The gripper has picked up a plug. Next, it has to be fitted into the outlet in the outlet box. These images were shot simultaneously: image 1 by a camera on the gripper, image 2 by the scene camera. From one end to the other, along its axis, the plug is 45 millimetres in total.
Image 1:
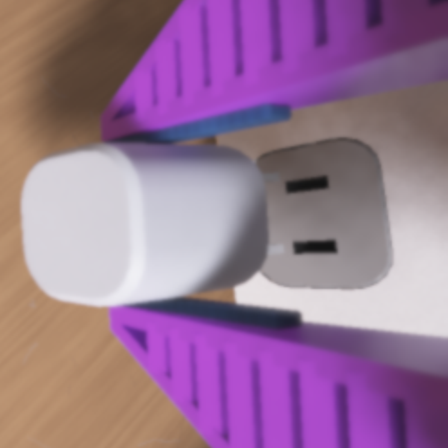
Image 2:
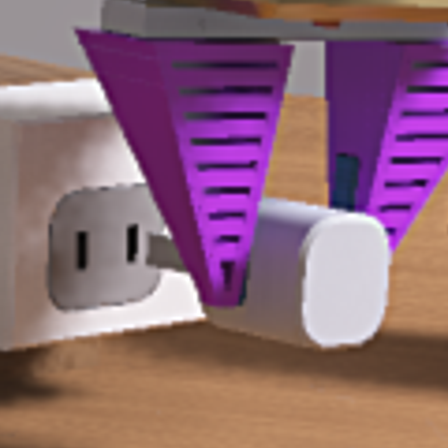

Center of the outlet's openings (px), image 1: (310, 215)
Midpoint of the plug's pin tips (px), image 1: (263, 213)
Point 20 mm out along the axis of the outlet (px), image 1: (242, 219)
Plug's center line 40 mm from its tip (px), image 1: (94, 224)
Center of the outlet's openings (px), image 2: (107, 247)
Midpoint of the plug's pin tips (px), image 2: (173, 246)
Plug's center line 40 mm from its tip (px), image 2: (326, 279)
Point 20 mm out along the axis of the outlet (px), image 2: (177, 265)
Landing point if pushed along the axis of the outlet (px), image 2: (105, 229)
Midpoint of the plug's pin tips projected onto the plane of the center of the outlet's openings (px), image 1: (330, 210)
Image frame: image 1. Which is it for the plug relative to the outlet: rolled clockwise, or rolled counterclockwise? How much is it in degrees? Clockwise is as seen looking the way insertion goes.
Clockwise, 3.4°
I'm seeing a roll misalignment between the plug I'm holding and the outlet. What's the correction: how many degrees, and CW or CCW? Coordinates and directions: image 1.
3.4° CCW
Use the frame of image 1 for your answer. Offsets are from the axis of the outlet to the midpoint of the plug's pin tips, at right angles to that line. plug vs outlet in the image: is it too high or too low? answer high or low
high
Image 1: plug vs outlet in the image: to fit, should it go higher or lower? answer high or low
low
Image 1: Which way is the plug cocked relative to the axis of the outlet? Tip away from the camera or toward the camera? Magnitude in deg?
Away, 1.1°
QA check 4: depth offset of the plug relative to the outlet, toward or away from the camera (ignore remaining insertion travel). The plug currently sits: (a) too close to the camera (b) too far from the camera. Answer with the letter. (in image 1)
a
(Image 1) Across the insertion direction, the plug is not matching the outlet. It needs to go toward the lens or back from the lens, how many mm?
Back from the lens, 3.4 mm.
